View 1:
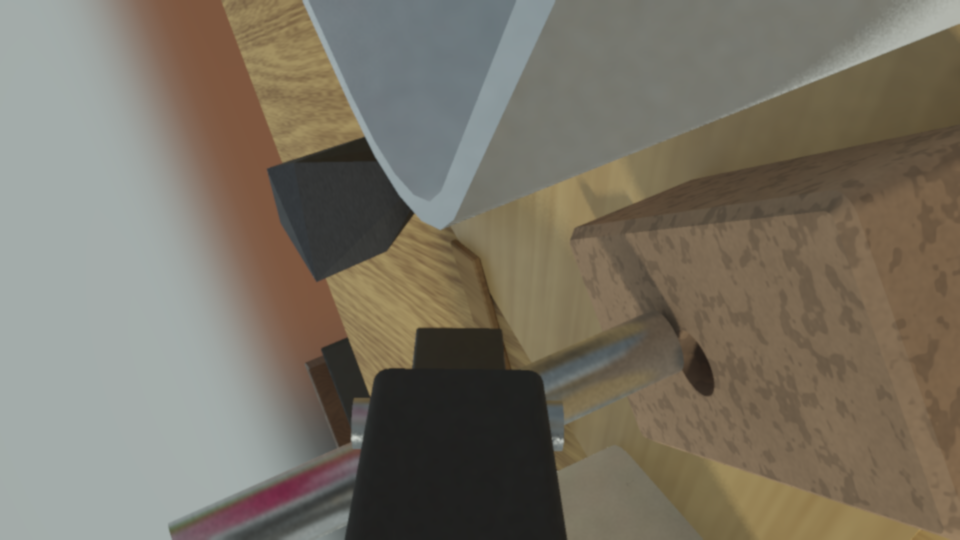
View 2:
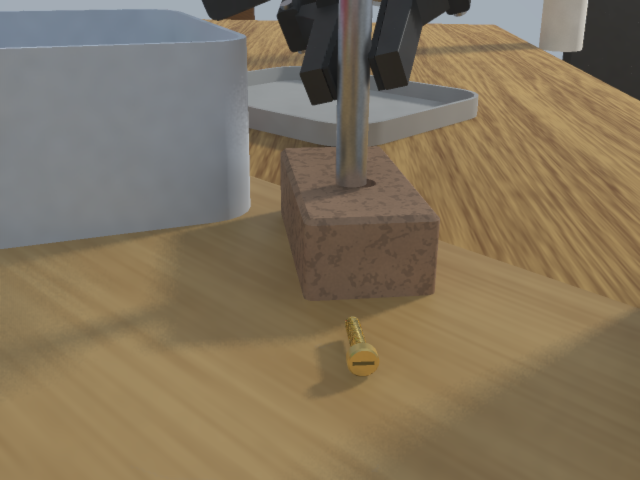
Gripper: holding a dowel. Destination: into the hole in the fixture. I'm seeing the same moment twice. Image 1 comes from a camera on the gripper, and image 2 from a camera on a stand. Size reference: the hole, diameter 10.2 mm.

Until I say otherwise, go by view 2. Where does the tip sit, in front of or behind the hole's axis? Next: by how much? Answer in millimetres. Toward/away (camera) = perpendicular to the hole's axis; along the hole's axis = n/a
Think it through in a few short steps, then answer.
View 2: tip at [350, 182], hole at [360, 182]
View 1: tip at [664, 341], hole at [693, 363]
Let g be the gap along the axis, d the offset away from view 2's camera, and s the offset to the right in view 2
s ≈ -2.9 mm
In view 2 it looks -0.1 mm out along the axis: 0.96 g + 0.29 d = -0.1
In view 1 it looks 2.3 mm out along the axis: 0.92 g - 0.35 d + 0.16 s = 2.3
Solving: g = 1.3 mm, d = -4.6 mm
Answer: In front, 4.6 mm
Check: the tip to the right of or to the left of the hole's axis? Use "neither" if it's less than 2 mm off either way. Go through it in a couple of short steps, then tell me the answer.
Tip at [350, 182], hole at [360, 182]
Gap along the axis ≈ 1.3 mm
Pushed straight in, it lands at [350, 186]
Its miss has a component of 9.3 px to the left
Scale that way ≈ 3.17 px/mm
Offset = 9.3 / 3.17 = 2.9 mm
Answer: Left
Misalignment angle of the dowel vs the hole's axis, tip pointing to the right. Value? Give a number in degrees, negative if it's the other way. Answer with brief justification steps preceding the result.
Tip at [350, 182]
50 mm back along its center line: [355, 16]
If it were straight, that would be at [355, 16]
The difference has a component of 0.0 px to the left
At about 3.48 px/mm, that's 0.0 / 3.48 = 0.0 mm
Its rear end leans asin(0.0 / 50) = 0° that way
Answer: 0
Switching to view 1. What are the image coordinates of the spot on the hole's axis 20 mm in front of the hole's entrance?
[569, 420]
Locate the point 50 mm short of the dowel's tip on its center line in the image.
[342, 486]
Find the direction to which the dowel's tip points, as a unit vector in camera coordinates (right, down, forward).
[0.90, -0.37, 0.25]
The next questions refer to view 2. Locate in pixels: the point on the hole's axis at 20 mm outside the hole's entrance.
[362, 120]
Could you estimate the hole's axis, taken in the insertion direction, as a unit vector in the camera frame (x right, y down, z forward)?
[-0.02, 0.93, 0.36]
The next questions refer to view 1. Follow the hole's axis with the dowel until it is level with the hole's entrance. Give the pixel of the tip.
[672, 337]
